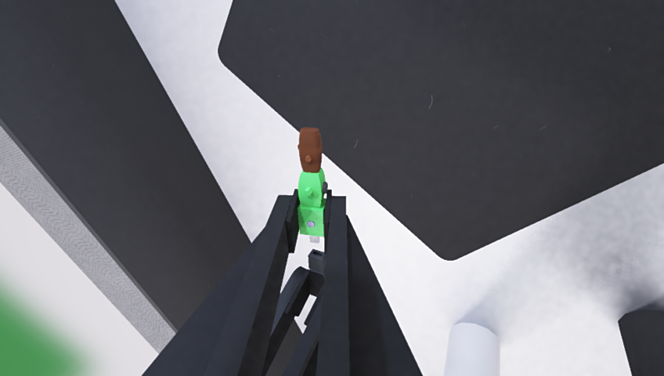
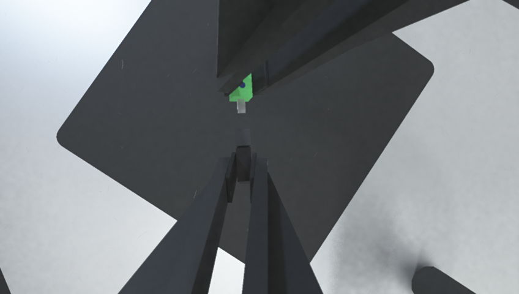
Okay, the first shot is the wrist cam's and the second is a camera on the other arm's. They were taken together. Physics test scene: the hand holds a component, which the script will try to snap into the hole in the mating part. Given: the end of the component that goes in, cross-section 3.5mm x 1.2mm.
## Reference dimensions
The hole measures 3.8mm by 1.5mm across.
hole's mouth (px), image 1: (317, 253)
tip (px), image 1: (314, 242)
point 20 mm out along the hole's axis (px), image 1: (316, 211)
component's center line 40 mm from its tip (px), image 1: (310, 141)
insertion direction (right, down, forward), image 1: [0.01, 0.86, 0.51]
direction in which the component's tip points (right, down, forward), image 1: [0.01, 0.86, 0.51]
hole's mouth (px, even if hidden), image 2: (242, 129)
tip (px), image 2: (241, 112)
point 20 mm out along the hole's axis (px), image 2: (240, 86)
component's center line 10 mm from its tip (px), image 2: (240, 91)
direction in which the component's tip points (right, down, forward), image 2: [0.06, 1.00, -0.08]
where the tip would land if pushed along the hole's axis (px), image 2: (242, 129)
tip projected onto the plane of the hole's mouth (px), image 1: (315, 256)

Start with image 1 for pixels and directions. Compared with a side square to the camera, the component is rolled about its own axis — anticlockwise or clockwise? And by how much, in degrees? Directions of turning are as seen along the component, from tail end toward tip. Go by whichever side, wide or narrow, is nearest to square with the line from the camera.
Can't tell exactly from this view: probably between 43.0° clockwise and 6.0° clockwise. A closer look or another angle would help.

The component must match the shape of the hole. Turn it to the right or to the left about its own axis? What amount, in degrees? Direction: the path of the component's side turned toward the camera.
Can't tell exactly from this view: somewhere between 43.0° left and 6.0° left. A closer look or another angle would help.

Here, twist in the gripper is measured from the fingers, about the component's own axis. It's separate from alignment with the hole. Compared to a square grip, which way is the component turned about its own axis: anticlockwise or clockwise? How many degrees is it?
Hard to tell from this view: somewhere between 28.0° clockwise and 10.0° anticlockwise. A closer look or another angle would help.

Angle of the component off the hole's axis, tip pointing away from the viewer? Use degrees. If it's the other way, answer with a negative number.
0.0

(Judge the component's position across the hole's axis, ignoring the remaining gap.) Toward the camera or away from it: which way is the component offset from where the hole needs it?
Toward

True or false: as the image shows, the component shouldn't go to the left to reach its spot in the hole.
True

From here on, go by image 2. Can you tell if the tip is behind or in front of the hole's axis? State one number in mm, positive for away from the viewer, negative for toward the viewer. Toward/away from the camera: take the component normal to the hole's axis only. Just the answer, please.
-1.9

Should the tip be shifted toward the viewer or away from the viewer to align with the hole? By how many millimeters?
away, 1.9 mm
